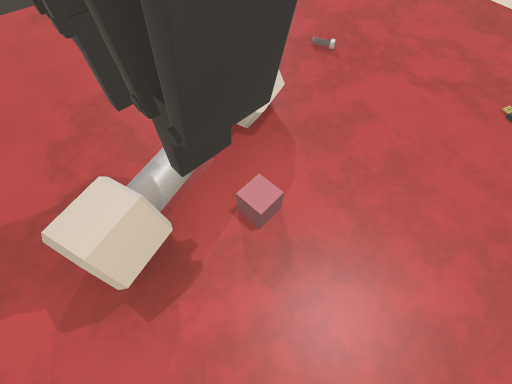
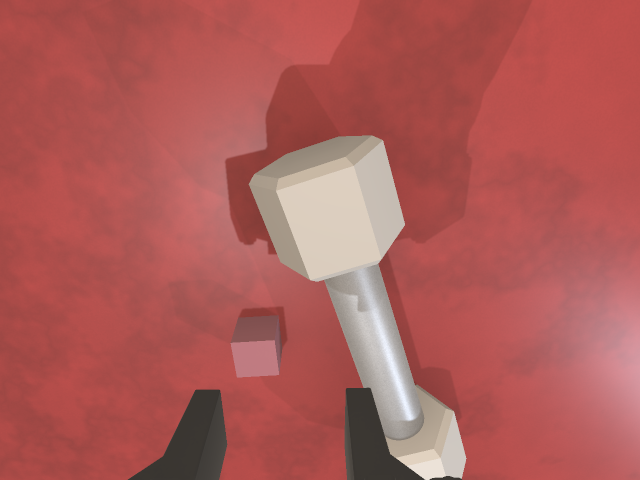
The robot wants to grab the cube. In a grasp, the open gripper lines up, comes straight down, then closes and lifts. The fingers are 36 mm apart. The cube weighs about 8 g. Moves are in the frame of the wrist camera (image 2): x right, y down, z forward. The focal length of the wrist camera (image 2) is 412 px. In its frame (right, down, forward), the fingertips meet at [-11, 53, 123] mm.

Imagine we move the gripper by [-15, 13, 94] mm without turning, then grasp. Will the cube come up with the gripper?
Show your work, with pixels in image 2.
Open fingertips: [237, 364] and [306, 364]
Their height above the table: 6 mm
Way in: clear.
The fingers overlap it by 15 mm from their tips.
Width at the pads: 20 mm
Once gripped, the pads press on it head-on.
Weight: about 8 g
Center of mass: [258, 345], 9 mm horizontally from the middle of where it's gripped
The pads can hold that.
Answer: Yes

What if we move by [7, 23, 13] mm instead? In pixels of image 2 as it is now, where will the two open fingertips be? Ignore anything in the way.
[255, 469] and [364, 468]
